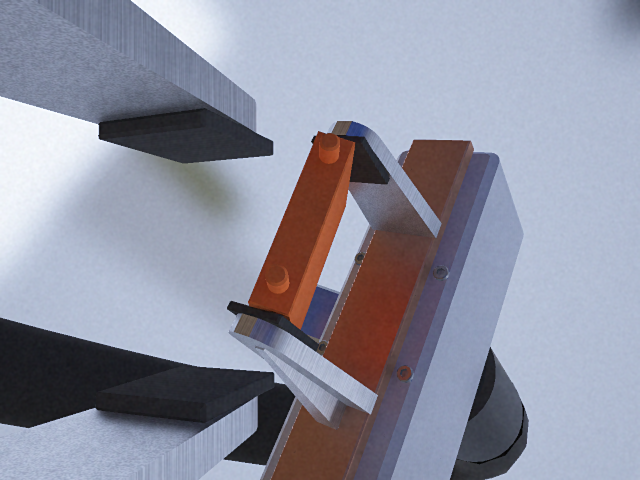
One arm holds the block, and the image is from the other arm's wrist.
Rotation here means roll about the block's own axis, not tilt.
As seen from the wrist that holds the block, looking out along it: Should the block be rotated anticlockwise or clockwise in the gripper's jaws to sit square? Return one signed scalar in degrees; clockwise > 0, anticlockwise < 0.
-4
